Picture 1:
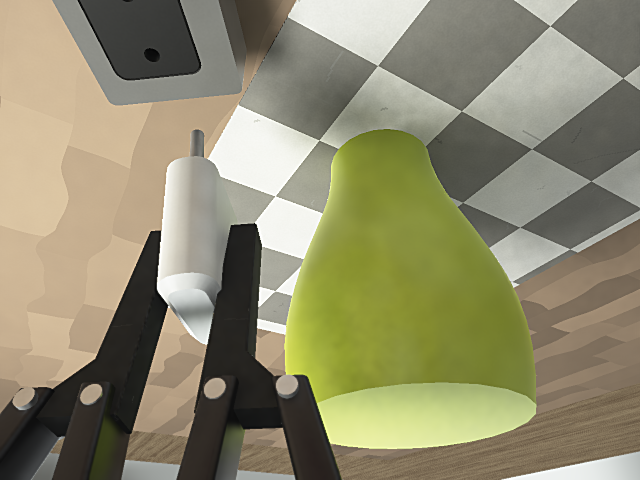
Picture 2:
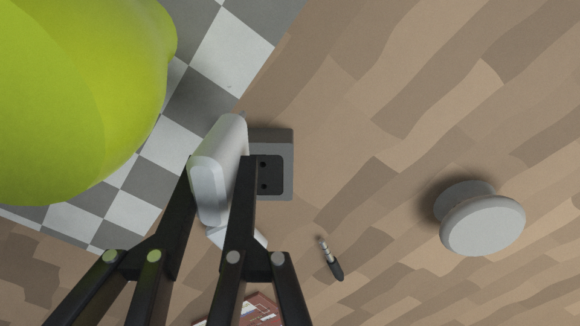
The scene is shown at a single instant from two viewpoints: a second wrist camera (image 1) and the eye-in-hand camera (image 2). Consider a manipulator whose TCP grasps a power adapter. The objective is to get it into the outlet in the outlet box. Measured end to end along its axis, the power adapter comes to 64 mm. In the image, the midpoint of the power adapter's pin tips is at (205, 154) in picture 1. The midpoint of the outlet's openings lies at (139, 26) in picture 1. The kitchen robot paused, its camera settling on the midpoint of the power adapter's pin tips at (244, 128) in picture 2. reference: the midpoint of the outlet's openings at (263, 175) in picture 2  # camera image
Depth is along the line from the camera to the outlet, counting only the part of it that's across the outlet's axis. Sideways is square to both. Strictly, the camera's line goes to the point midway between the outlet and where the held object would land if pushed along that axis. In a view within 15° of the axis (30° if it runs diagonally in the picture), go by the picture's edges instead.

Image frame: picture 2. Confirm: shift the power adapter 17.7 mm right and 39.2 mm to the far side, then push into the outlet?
No. Tilt the power adapter's back end 6.1° right, pivoting on its tip. Then make that move, and push it straight in.

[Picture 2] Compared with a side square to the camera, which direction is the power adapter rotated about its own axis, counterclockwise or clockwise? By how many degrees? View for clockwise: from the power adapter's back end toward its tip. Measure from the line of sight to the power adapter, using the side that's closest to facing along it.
29.0° counterclockwise

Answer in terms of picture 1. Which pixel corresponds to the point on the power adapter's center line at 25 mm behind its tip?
(204, 209)

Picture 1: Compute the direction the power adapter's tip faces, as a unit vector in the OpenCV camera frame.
[-0.12, -0.80, 0.59]

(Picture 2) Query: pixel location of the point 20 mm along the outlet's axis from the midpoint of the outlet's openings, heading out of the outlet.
(260, 194)

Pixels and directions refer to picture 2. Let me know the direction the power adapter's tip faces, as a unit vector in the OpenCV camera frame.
[0.12, -0.55, 0.83]

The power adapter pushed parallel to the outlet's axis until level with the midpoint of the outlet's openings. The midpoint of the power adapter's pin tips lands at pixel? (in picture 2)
(246, 120)

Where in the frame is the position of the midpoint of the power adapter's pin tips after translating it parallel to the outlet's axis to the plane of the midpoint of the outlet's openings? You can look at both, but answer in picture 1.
(209, 133)
